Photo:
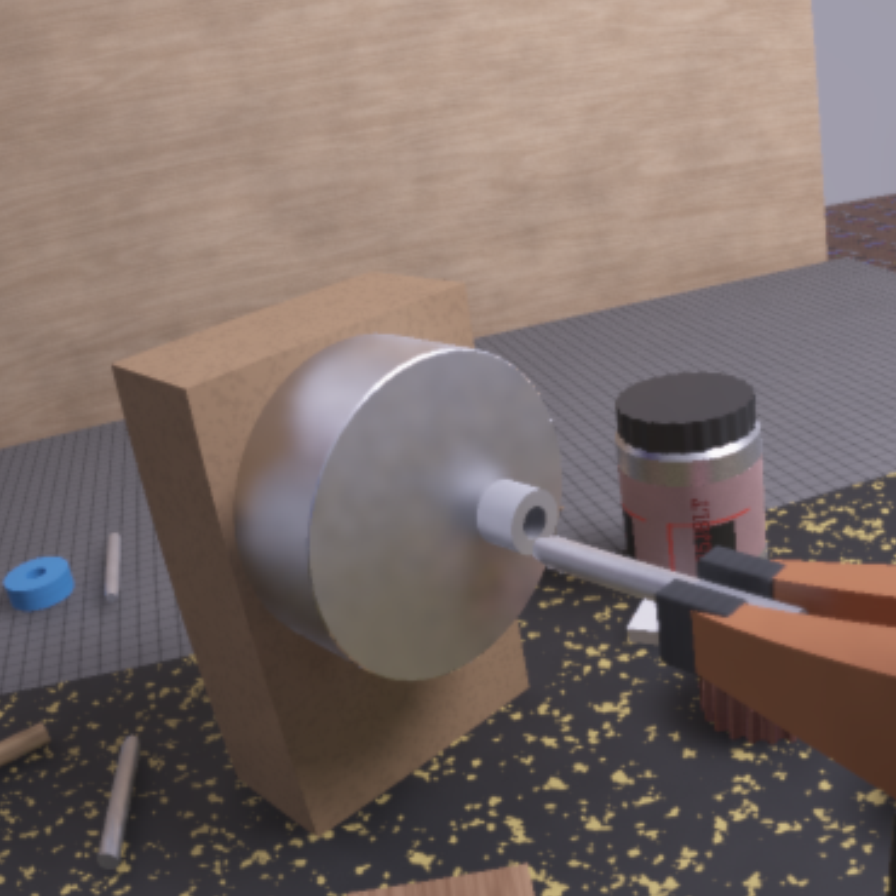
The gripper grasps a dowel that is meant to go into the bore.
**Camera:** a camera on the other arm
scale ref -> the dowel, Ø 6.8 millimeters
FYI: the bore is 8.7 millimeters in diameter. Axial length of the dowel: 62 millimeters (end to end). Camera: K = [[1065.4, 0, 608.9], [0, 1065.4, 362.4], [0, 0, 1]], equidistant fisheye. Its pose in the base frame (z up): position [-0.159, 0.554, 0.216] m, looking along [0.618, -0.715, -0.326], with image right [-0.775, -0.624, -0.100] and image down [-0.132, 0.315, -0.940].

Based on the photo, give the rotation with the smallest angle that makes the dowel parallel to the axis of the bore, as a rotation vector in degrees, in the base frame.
[0, 0, -1]
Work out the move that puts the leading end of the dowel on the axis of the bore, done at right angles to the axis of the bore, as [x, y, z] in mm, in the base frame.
[-0.1, -33.7, -19.0]
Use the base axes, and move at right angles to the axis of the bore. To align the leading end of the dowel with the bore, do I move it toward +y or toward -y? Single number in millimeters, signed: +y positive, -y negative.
-33.7
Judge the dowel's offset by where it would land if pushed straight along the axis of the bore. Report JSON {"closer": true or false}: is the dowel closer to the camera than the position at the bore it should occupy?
{"closer": true}
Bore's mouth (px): (534, 522)
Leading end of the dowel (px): (539, 547)
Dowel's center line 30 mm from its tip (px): (654, 584)
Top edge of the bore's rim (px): (540, 506)
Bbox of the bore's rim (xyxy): [523, 506, 546, 538]
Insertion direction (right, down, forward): [-0.77, -0.13, 0.62]
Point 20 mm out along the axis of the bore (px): (593, 540)
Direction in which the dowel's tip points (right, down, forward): [-0.78, -0.13, 0.61]
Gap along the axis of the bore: 35.8 mm
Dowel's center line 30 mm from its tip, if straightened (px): (653, 584)
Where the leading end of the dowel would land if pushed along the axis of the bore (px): (427, 509)
